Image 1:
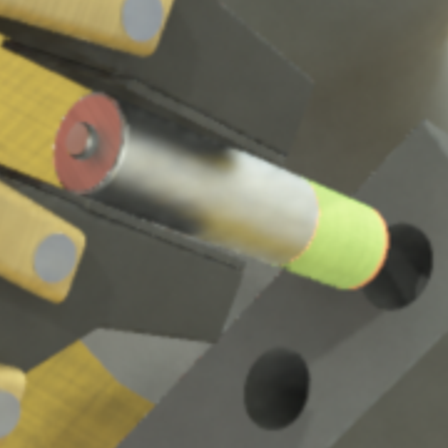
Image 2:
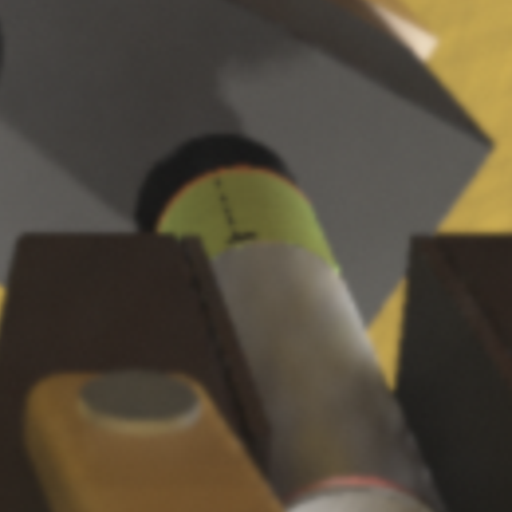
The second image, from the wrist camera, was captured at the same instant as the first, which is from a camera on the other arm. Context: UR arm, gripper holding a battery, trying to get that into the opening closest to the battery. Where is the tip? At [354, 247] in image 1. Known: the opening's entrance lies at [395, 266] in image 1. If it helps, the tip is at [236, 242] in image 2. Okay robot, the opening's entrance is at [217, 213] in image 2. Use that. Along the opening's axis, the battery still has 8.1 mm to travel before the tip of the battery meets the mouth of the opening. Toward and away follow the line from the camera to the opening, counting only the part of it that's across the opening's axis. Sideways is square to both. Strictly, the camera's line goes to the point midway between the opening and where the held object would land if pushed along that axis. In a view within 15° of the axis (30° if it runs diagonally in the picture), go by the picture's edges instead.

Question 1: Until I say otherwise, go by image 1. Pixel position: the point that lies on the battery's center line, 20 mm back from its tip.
[247, 206]
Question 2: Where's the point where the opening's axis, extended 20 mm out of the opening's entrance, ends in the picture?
[299, 223]
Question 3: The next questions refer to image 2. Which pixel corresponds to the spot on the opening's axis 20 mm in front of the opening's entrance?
[263, 326]
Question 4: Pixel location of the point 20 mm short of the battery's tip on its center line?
[276, 367]
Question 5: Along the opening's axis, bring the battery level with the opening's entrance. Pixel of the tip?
[219, 201]
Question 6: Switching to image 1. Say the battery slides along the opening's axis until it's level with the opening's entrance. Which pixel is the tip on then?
[391, 264]
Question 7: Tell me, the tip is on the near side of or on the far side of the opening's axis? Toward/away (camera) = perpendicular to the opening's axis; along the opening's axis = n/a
Far side
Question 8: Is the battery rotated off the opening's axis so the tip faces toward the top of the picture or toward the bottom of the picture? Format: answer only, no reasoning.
Up
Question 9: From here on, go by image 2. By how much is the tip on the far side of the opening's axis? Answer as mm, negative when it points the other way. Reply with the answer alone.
-0.7
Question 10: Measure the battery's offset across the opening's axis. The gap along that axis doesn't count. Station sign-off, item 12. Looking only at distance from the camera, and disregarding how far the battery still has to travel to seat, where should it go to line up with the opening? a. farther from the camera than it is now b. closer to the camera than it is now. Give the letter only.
a
